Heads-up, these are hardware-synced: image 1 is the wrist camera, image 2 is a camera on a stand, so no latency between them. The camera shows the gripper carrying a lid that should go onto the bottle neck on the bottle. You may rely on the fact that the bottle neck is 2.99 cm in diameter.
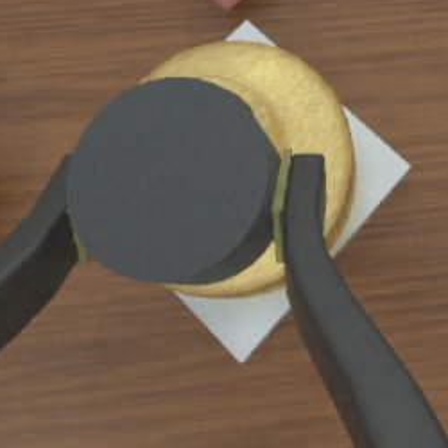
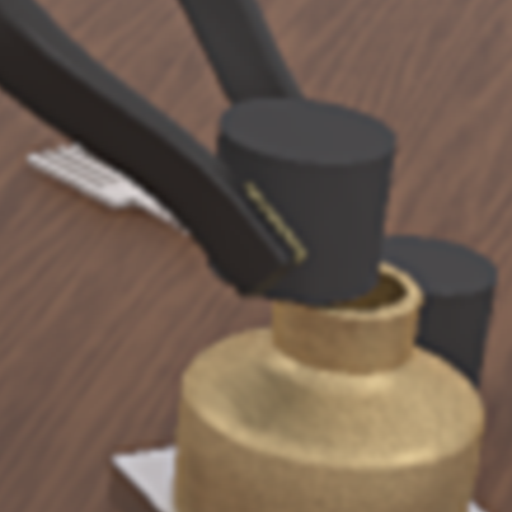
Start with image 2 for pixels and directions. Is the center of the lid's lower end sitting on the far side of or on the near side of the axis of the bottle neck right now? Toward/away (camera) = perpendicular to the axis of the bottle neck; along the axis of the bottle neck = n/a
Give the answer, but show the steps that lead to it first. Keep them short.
Image 2: leading end at (292, 269), bottle neck at (349, 284)
Image 1: leading end at (204, 195), bottle neck at (204, 140)
Let g be the gap along the axis, d the offset away from image 2's camera, and s the offset to the right in image 2
s ≈ -12.1 mm
In image 2 it looks 1.5 mm out along the axis: 0.92 g + 0.38 d = 1.5
In image 1 it looks 8.4 mm across the axis (down is positive): 0.82 d - 0.57 s = 8.4
Solving: g = 0.9 mm, d = 1.8 mm
So: Far side
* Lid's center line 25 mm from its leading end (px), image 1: (174, 177)
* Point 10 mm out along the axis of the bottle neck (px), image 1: (193, 130)
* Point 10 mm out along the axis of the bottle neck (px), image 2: (355, 238)
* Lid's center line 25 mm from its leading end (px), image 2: (305, 151)
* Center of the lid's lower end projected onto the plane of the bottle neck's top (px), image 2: (291, 273)
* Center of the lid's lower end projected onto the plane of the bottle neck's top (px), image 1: (205, 196)
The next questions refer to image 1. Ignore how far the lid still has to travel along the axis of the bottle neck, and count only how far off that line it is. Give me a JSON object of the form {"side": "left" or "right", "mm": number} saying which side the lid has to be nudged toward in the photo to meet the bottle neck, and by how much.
{"side": "left", "mm": 1.4}
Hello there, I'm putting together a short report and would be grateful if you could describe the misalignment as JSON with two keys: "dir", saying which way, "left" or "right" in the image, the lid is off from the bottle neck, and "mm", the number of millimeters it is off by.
{"dir": "right", "mm": 1.4}
